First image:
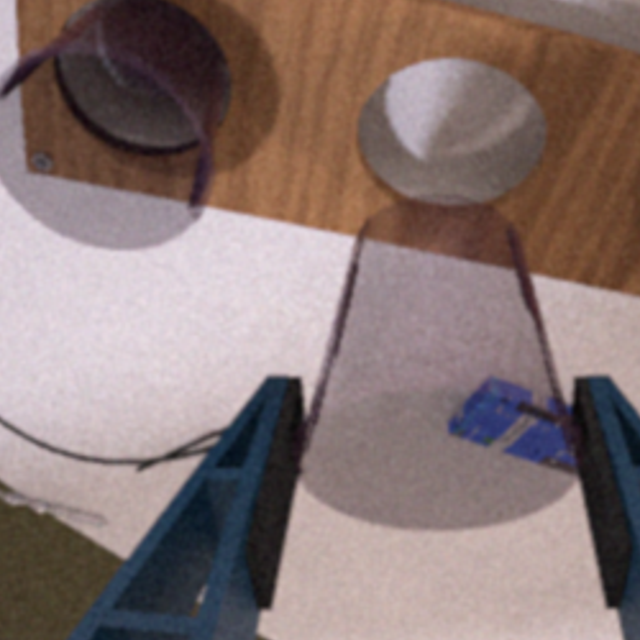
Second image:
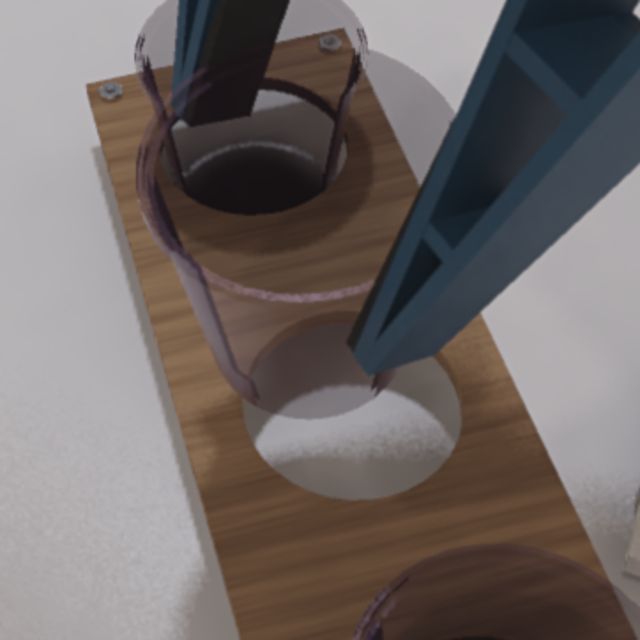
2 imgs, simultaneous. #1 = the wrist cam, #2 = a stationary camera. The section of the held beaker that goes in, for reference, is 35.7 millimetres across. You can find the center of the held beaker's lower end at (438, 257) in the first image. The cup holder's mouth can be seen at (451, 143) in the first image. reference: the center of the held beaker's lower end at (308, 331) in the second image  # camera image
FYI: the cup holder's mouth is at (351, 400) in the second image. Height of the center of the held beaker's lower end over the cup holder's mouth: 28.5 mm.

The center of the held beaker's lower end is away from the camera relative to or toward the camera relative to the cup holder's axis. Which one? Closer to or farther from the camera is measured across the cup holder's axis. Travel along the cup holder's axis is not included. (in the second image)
toward

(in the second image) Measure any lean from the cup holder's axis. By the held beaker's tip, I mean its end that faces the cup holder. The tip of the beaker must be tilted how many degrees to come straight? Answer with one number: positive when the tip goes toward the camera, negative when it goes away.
+3.5°

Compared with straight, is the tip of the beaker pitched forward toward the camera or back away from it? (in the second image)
The tip is pitched back away from the camera.

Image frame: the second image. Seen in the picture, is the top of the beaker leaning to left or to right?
left

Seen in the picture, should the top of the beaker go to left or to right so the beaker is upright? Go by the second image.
right
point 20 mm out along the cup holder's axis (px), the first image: (449, 197)
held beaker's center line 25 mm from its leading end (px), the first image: (438, 353)
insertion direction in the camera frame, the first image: [0.02, -0.71, 0.70]
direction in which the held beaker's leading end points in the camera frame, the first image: [-0.01, -0.75, 0.66]
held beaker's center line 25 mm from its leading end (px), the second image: (304, 254)
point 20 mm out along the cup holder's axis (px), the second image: (355, 344)
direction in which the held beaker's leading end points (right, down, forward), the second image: [0.11, 0.58, 0.81]
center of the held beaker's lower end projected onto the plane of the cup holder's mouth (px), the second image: (306, 412)
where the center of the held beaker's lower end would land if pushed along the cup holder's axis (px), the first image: (442, 175)

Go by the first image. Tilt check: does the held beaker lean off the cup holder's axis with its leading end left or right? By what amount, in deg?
2.0° left
